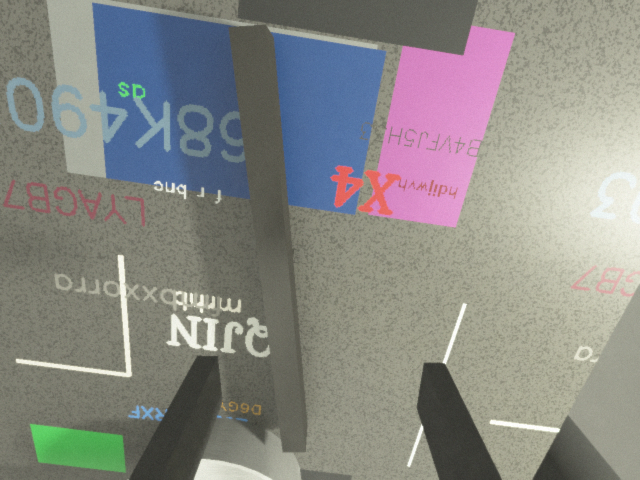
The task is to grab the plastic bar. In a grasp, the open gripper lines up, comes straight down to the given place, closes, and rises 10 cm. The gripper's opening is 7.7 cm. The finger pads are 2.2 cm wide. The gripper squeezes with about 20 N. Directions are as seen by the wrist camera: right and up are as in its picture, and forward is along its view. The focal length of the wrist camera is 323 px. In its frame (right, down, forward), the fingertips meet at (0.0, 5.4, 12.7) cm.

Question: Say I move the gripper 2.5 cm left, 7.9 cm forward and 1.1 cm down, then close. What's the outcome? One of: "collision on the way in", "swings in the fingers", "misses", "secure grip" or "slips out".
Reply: misses

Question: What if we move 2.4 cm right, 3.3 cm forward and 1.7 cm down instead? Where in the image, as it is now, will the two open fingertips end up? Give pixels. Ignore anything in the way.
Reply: (290, 381) and (446, 386)

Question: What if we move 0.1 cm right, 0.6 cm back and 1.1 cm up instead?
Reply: (218, 353) and (425, 359)

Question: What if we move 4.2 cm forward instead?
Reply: (246, 341) and (394, 345)

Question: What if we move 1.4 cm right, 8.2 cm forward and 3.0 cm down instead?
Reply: (281, 369) and (400, 372)

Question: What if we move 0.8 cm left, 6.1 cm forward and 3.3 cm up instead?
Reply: (240, 274) and (372, 278)
